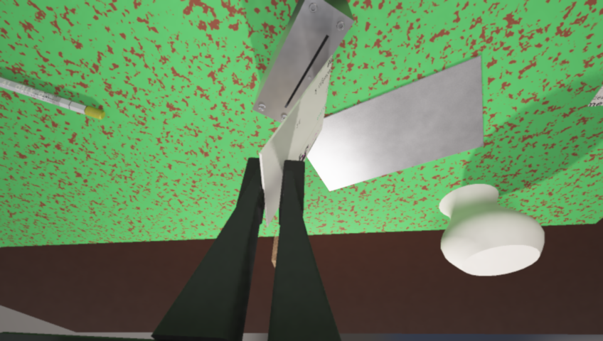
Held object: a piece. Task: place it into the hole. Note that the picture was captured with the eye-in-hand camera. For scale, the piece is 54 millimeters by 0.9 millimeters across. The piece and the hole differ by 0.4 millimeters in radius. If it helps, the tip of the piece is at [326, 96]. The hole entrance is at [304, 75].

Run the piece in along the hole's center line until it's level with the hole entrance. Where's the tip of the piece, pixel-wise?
[325, 89]
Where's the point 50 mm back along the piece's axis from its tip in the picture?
[296, 145]
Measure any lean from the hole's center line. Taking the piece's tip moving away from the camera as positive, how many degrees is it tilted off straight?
-1.5°
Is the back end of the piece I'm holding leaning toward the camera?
No.
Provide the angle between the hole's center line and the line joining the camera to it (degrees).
25.5°
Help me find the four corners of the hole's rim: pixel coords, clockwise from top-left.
[326, 35], [328, 37], [286, 107], [284, 106]
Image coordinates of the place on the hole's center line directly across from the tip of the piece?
[304, 81]
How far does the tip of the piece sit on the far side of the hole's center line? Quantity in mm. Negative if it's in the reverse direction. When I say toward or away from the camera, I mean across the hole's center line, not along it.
10.6
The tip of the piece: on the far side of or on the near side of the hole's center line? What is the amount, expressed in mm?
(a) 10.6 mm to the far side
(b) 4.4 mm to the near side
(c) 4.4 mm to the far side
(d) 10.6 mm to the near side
a
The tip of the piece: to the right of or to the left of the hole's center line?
right
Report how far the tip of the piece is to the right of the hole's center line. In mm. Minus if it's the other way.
13.9
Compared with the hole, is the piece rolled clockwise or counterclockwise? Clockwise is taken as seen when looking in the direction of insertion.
counterclockwise
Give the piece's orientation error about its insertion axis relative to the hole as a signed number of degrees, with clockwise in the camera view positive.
-25.1°
